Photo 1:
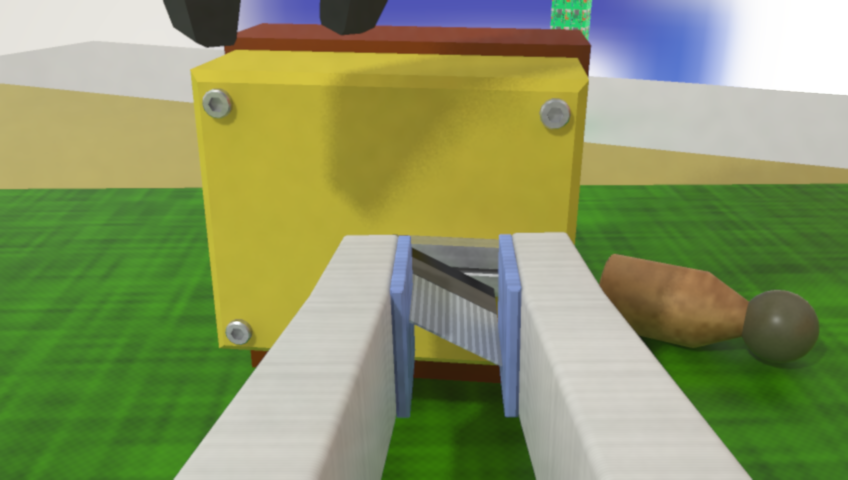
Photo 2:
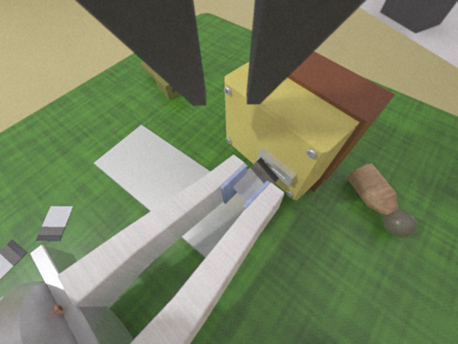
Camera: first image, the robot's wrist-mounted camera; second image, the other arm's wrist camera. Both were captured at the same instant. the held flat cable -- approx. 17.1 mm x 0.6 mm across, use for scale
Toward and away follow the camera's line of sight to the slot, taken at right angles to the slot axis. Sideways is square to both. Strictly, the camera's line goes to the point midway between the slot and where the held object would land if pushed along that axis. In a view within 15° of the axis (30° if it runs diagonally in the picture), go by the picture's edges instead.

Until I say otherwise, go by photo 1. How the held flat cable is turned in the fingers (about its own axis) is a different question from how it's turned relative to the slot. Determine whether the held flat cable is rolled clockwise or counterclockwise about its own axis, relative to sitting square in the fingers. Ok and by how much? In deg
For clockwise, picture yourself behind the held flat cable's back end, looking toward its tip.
30° clockwise

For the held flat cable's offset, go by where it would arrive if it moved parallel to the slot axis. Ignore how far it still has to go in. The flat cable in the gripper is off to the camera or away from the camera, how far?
To the camera, 0.9 mm.

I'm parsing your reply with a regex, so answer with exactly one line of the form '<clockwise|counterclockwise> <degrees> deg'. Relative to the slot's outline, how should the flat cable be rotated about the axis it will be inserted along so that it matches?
counterclockwise 28 deg

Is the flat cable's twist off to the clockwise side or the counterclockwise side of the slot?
clockwise

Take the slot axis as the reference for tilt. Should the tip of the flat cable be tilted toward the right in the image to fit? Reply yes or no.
yes

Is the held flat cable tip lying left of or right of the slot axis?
left

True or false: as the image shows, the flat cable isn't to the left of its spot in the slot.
False
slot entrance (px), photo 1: (460, 270)
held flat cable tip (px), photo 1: (452, 269)
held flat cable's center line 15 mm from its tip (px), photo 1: (452, 308)
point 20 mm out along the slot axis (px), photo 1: (453, 322)
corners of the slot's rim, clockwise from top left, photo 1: (413, 265), (509, 270), (508, 275), (413, 270)
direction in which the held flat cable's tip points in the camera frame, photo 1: [0.03, -0.39, 0.92]
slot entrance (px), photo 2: (273, 168)
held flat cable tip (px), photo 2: (269, 167)
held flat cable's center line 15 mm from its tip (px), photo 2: (253, 184)
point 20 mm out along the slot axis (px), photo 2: (250, 188)
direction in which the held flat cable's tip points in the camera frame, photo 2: [0.69, -0.64, 0.34]
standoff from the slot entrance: 1.9 mm
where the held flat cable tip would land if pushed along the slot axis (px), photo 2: (272, 166)
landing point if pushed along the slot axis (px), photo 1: (452, 264)

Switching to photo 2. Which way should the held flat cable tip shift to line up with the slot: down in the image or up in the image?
down

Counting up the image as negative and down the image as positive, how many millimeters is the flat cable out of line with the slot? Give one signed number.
-1.8 mm
